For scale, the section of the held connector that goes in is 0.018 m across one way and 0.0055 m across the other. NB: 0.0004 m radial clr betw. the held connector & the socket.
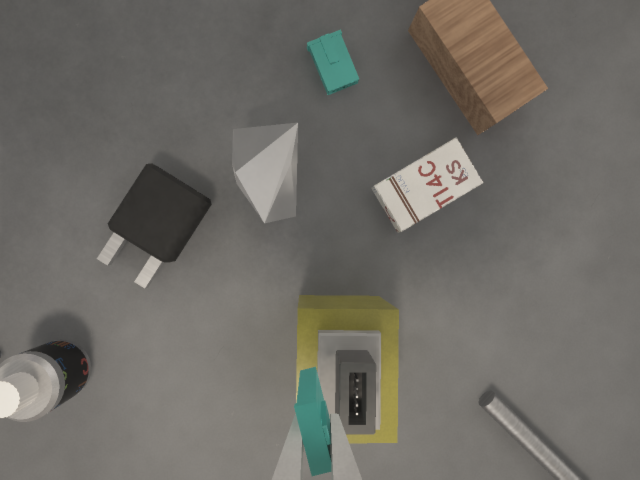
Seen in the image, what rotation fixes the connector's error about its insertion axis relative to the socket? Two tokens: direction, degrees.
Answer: clockwise 14.7
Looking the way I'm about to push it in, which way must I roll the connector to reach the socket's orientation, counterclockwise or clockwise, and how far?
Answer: Clockwise, 14.7°.
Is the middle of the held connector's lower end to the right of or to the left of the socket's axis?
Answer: Left
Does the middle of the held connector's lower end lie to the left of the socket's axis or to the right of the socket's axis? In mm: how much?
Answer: Left, 14.4 mm
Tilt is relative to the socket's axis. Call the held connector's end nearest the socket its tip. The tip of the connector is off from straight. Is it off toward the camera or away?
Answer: toward
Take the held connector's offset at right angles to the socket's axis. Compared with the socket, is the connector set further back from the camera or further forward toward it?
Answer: Further forward
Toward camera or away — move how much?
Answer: 8.1 mm away from the camera.
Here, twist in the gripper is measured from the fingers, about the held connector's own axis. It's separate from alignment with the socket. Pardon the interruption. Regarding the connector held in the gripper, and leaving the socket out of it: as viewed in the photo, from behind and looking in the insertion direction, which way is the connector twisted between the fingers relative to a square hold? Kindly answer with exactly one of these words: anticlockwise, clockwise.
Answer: anticlockwise
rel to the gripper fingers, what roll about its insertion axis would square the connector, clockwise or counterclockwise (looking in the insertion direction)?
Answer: clockwise
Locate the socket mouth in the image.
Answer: (357, 398)
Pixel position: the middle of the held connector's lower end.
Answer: (314, 393)
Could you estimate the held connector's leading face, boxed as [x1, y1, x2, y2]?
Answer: [300, 366, 328, 420]
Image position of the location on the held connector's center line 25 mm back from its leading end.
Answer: (313, 432)
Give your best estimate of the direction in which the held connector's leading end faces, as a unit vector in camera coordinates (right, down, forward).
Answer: [-0.01, -0.04, 1.00]
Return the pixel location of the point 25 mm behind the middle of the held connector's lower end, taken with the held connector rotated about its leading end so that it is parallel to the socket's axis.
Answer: (316, 427)
